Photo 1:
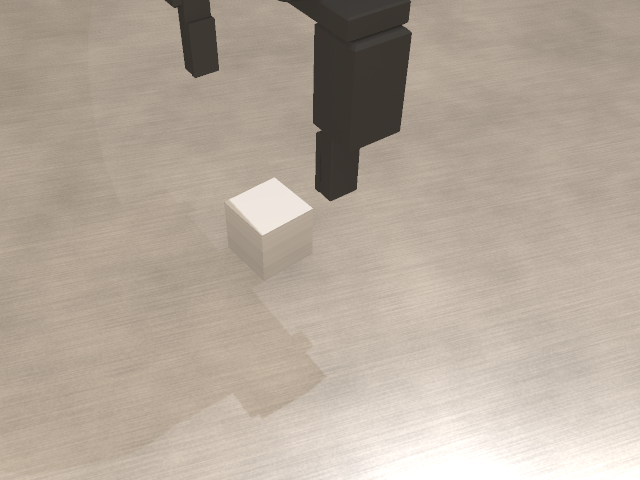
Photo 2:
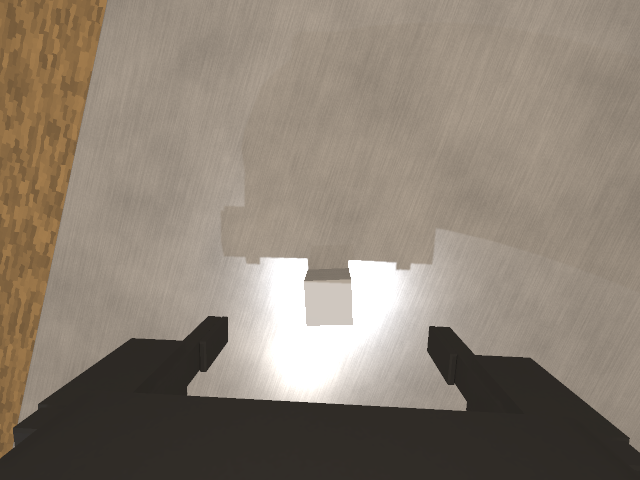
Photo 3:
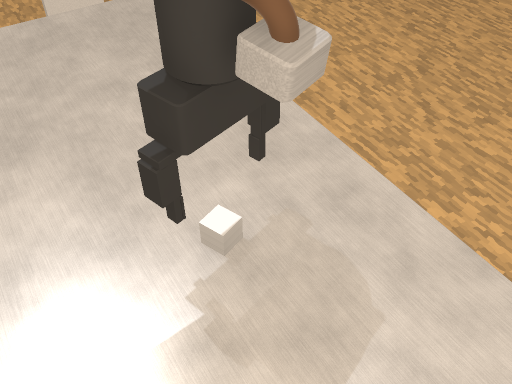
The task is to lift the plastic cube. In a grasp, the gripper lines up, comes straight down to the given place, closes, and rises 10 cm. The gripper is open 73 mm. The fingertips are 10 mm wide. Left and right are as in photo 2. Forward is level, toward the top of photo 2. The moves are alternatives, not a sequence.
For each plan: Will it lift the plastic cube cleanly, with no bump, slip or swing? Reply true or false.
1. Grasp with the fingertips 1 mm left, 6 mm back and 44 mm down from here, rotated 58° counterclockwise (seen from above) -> true
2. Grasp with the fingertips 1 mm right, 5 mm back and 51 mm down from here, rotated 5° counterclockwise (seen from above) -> true
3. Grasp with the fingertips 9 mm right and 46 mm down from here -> true
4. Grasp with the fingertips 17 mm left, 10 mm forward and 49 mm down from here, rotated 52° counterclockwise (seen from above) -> false
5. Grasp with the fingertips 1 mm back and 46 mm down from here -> true
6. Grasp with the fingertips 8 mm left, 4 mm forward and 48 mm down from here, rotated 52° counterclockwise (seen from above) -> false
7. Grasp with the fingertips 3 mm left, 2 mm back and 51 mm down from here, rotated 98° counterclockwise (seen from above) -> true
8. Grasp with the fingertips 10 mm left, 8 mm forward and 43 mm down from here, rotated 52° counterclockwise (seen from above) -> false
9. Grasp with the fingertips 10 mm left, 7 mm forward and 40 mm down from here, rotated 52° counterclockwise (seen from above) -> false
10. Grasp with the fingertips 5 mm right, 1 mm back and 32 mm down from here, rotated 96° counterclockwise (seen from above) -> false
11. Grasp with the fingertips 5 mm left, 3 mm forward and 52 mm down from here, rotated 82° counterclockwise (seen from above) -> true
